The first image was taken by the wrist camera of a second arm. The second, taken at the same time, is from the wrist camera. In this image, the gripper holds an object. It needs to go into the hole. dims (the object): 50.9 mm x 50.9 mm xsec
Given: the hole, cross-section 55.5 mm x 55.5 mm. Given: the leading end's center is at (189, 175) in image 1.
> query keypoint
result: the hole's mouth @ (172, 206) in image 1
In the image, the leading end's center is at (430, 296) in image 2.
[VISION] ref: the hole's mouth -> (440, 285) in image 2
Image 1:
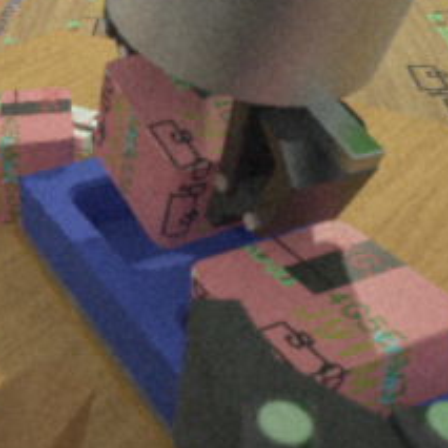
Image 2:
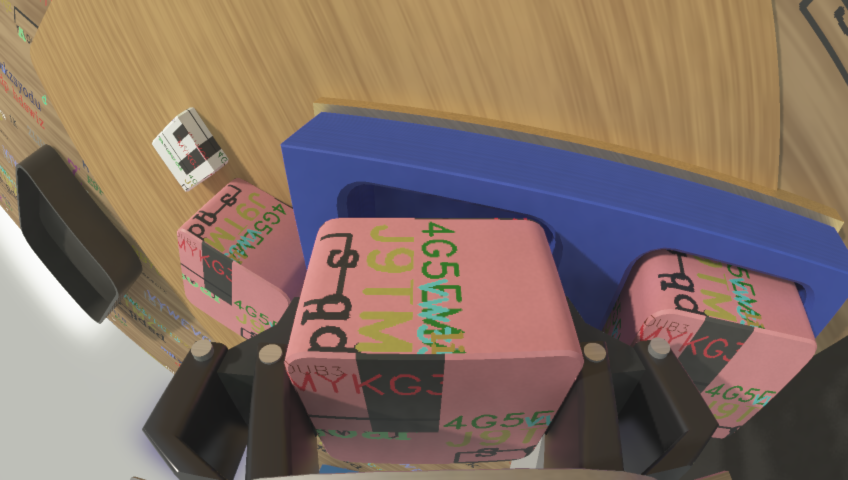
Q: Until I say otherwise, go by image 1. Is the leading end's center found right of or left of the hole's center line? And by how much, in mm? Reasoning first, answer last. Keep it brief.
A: Leading end at (189, 175), hole at (172, 206)
Gap along the axis ≈ 10.1 mm
Pushed straight in, it lands at (189, 201)
Its miss has a component of 16.1 px right
Scale that way ≈ 3.02 px/mm
Offset = 16.1 / 3.02 = 5.3 mm
Final answer: right, 5.3 mm

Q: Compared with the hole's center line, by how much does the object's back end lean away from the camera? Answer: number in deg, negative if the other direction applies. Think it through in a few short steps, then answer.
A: If it were straight, the object would be seen about 61° from end-on
It's seen about 45° from end-on
Its back end leans 61 - 45 = 16° closer to the camera, so its leading end points farther from the camera
Final answer: -16

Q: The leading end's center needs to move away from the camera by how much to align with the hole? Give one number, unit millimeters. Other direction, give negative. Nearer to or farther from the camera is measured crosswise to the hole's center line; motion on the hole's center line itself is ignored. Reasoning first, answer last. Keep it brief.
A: Image 1: leading end at (189, 175), hole at (172, 206)
Image 2: leading end at (430, 296), hole at (440, 285)
Let g be the gap along the axis, d the offset away from image 1's camera, and s the offset to the right in image 1
s ≈ 5.3 mm
In image 1 it looks 10.1 mm out along the axis: 0.86 g + 0.52 d - 0.01 s = 10.1
In image 2 it looks -1.3 mm across the axis (right is positive): -0.95 d + 0.3 s = -1.3
Solving: g = 10.0 mm, d = 3.0 mm
Final answer: -3.0

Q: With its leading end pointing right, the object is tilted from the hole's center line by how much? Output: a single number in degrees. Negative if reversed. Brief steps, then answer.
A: Leading end at (189, 175)
30 mm back along its center line: (207, 107)
If it were straight, that would be at (191, 91)
The difference has a component of 15.6 px right
At about 3.3 px/mm, that's 15.6 / 3.3 = 4.7 mm
Its back end leans asin(4.7 / 30) = 9° that way, so its leading end points left
Final answer: -9
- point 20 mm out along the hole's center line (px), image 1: (173, 153)
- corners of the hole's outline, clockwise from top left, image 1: (64, 189), (201, 153), (293, 224), (137, 271)
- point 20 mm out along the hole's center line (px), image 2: (416, 340)
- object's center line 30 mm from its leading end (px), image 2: (432, 402)
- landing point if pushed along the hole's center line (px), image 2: (441, 269)

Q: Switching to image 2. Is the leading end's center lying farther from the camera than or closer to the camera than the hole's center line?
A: closer

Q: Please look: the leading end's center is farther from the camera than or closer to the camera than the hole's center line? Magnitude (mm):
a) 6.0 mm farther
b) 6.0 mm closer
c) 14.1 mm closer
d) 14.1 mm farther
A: b
